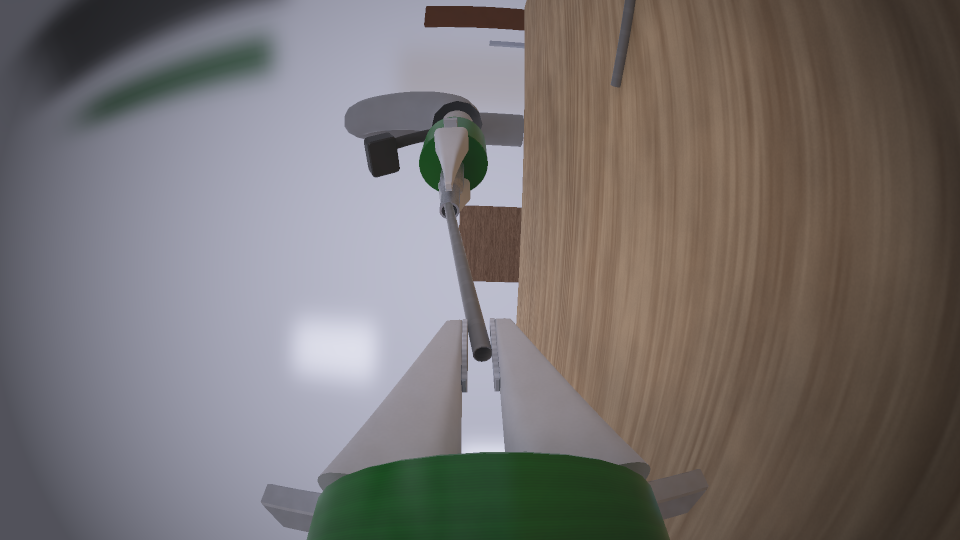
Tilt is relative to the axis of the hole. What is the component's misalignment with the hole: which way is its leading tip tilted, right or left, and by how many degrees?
Left, 5.0 degrees
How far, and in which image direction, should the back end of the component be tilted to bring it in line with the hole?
5.0° to the left
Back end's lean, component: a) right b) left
a
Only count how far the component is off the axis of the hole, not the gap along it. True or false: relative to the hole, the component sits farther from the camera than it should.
False
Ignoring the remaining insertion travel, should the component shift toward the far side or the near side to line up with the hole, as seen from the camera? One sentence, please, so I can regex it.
It should shift toward the far side.
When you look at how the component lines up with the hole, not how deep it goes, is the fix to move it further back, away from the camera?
Yes
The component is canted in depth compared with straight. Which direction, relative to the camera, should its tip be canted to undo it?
Toward the camera
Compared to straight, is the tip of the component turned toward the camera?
No
